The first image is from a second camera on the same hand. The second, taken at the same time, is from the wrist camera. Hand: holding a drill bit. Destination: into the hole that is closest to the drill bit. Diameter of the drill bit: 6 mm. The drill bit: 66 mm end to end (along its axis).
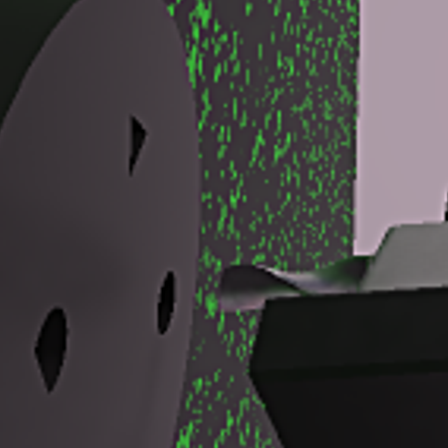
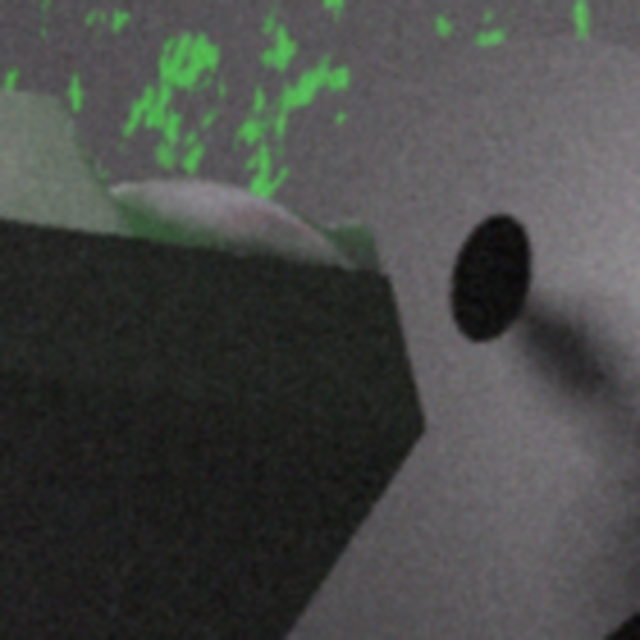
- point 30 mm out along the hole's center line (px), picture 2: (51, 137)
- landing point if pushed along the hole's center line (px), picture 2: (463, 285)
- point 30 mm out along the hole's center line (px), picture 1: (404, 319)
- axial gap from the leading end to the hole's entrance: 7.0 mm
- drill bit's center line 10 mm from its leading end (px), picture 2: (207, 231)
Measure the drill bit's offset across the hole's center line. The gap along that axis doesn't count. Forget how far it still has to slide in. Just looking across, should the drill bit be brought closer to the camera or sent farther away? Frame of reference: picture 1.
farther away
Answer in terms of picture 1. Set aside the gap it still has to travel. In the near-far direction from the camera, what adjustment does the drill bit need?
Move it farther from the camera.
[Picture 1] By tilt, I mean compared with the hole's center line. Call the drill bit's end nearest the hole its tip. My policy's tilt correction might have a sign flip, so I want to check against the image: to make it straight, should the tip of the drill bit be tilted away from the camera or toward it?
The tip should be tilted toward the camera.
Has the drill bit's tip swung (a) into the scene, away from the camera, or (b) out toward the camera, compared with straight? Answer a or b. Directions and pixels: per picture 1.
a
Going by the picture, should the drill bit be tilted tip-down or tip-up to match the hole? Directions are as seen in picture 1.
tip-up
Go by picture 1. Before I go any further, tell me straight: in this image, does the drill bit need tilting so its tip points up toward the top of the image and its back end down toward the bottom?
Yes
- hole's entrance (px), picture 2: (490, 278)
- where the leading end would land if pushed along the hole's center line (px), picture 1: (166, 284)
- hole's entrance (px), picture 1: (166, 303)
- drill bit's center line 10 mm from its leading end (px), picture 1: (301, 283)
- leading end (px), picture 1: (223, 288)
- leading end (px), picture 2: (366, 254)
